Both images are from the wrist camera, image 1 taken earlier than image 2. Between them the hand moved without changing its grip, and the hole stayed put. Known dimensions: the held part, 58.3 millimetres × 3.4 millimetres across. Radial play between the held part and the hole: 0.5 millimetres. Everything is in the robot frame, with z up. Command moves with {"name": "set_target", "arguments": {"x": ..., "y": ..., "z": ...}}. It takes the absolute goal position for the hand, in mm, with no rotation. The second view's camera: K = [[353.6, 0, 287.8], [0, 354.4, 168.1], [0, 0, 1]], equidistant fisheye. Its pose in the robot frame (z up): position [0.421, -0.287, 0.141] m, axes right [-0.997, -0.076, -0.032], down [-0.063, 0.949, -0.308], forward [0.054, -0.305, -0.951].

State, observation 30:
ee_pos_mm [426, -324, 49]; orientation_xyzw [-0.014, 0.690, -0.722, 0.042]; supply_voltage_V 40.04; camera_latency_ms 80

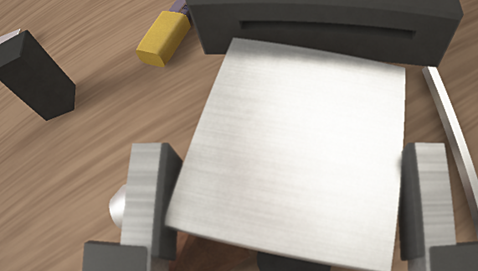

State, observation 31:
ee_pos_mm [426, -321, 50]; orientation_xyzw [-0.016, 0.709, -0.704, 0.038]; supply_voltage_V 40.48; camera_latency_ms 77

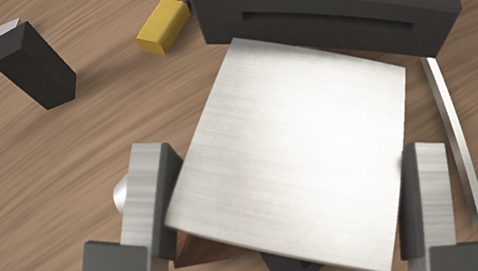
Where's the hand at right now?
[426, -321, 50]

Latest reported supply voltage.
40.48 V
